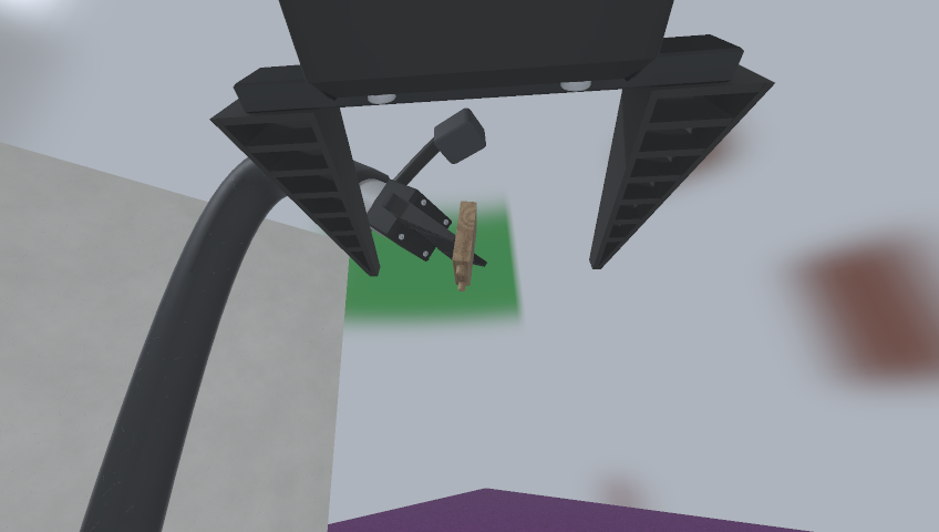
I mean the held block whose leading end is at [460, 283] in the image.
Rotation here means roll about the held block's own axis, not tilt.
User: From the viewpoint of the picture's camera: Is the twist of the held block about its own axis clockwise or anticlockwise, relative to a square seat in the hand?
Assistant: clockwise
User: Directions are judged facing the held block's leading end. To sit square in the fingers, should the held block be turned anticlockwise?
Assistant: yes
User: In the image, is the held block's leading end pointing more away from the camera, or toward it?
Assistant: toward
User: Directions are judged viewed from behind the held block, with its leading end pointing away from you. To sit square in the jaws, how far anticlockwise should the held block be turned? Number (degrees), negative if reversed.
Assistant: -30
